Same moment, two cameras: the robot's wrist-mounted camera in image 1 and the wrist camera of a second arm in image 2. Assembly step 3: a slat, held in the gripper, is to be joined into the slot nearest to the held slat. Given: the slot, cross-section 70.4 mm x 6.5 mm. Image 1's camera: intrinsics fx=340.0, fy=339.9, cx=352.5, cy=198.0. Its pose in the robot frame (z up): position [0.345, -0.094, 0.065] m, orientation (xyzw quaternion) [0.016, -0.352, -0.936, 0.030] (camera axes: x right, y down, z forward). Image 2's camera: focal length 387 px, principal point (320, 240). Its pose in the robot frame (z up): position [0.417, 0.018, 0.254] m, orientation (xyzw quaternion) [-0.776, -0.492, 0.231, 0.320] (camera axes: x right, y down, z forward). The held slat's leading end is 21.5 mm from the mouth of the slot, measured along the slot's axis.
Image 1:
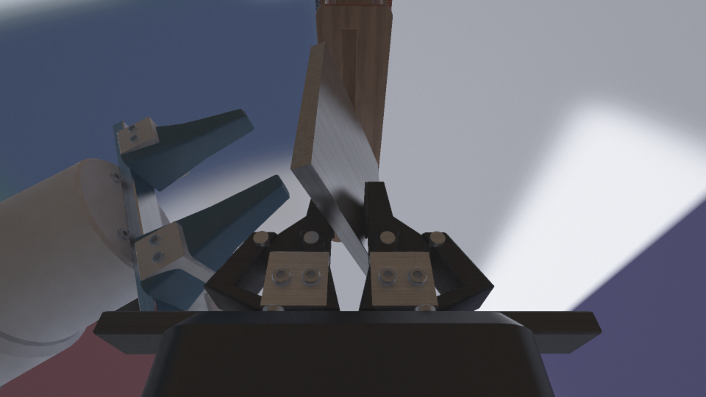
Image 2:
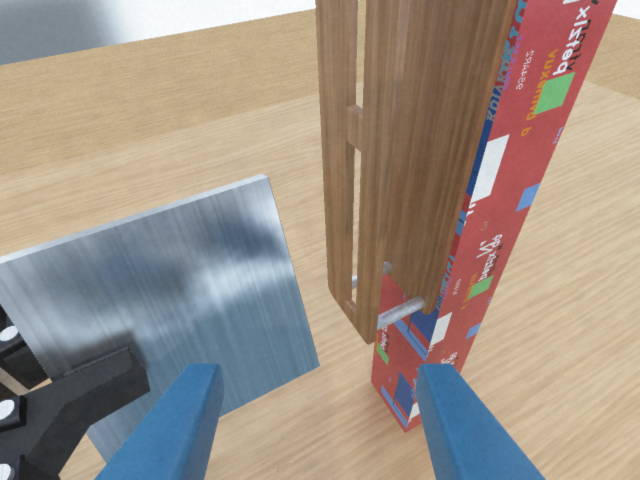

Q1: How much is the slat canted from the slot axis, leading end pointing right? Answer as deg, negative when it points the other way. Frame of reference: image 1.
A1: 0
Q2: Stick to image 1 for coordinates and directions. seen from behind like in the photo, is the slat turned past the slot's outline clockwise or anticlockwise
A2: anticlockwise
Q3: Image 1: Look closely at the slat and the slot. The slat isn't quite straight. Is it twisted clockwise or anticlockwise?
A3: anticlockwise
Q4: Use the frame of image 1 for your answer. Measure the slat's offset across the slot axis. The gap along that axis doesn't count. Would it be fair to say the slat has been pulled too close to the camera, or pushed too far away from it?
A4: pulled
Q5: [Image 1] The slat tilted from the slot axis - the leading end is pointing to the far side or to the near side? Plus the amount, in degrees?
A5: 0°
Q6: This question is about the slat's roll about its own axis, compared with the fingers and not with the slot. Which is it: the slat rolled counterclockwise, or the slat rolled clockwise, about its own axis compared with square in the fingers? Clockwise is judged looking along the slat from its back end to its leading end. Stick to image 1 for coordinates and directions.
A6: Counterclockwise
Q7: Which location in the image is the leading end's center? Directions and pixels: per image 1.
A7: (349, 114)
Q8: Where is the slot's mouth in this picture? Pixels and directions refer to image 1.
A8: (349, 99)
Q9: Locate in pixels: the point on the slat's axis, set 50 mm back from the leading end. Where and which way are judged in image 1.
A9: (349, 193)
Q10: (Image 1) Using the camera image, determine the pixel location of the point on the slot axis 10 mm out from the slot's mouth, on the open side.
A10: (349, 110)
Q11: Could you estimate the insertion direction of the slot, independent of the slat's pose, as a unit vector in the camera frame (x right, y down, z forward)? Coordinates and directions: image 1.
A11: [0.00, -0.75, 0.66]
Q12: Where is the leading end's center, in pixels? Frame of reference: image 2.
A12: (294, 278)
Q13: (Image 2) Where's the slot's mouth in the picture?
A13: (351, 242)
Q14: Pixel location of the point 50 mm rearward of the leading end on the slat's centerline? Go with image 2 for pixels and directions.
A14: (134, 346)
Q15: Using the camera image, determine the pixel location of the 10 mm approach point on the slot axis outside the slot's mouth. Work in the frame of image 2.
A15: (325, 253)
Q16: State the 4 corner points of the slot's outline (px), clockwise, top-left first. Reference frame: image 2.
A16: (347, 142), (359, 153), (354, 313), (346, 301)
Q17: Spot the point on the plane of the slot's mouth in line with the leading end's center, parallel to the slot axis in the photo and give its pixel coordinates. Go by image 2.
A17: (351, 254)
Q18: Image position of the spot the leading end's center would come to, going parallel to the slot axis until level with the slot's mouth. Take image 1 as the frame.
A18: (349, 89)
